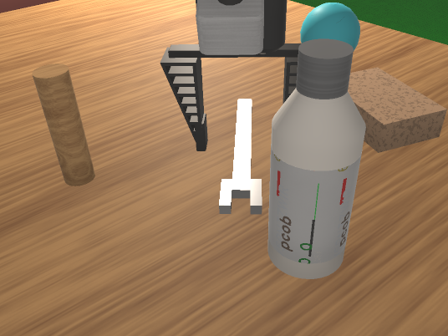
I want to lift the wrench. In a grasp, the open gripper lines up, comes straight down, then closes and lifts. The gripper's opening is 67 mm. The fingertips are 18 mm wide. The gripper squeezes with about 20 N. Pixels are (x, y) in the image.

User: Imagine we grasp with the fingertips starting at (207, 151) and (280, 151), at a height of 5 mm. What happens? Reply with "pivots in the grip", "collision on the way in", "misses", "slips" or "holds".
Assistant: holds
